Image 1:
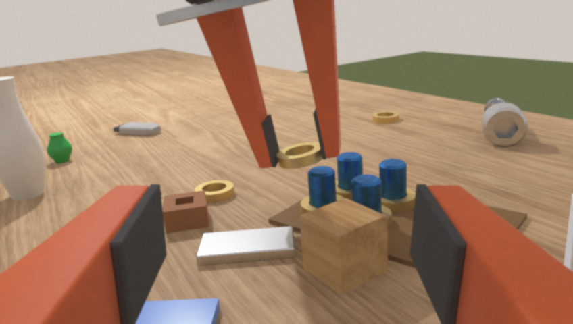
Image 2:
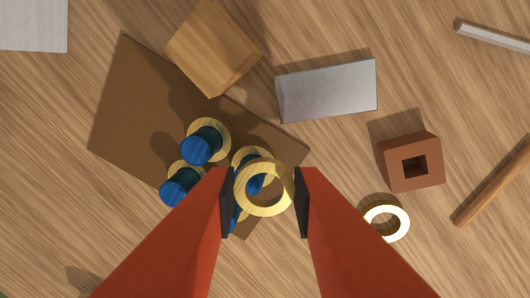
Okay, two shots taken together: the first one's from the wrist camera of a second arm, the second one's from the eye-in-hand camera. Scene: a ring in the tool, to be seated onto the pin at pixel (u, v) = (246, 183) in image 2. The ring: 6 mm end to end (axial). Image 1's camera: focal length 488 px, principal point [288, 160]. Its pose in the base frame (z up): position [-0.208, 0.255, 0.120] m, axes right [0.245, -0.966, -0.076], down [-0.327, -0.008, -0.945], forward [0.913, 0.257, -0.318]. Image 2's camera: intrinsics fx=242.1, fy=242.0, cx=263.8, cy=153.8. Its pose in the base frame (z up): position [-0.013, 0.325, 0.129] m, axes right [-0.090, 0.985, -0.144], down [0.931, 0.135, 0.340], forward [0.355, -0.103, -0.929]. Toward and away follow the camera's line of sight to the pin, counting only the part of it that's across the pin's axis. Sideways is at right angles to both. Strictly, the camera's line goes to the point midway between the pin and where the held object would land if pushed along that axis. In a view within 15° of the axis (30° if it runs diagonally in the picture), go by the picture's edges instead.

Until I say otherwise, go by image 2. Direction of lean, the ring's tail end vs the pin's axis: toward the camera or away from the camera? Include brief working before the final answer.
Leading end at [264, 184]
10 mm back along its center line: [264, 195]
If it were straight, that would be at [260, 195]
The difference has a component of 1.3 px toward the camera
At about 2.19 px/mm, that's 1.3 / 2.19 = 0.6 mm
Its tail end leans asin(0.6 / 10) = 3° that way, so its leading end points away from the camera
Answer: toward
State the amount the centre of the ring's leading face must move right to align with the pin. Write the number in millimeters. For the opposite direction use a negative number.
-7.8
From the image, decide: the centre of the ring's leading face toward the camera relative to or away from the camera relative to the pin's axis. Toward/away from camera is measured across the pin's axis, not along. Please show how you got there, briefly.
Image 2: leading end at [264, 184], pin at [246, 183]
Image 1: leading end at [301, 160], pin at [321, 169]
Let g be the gap along the axis, d the offset away from image 2's camera, and s the offset to the right in image 2
s ≈ 7.8 mm
In image 2 it looks -3.1 mm out along the axis: 0.5 g + 0.87 d - 0.06 s = -3.1
In image 1 it looks 5.8 mm out along the axis: 0.94 g + 0.31 d + 0.15 s = 5.8
Solving: g = 7.3 mm, d = -7.2 mm
Answer: toward
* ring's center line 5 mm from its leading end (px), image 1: [299, 151]
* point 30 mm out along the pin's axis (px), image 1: [318, 117]
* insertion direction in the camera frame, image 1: [0.08, 0.95, 0.32]
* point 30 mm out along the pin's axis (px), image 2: [228, 221]
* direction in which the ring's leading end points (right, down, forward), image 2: [0.00, -0.33, 0.94]
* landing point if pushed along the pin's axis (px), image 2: [266, 177]
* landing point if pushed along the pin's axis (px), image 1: [302, 172]
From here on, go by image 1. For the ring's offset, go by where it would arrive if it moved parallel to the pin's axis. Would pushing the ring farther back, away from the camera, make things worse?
No
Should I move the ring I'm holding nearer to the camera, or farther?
I should move it farther.
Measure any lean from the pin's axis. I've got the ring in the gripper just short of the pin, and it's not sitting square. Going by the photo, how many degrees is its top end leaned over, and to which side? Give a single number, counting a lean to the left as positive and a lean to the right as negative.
8°
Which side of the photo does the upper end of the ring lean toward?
The left.
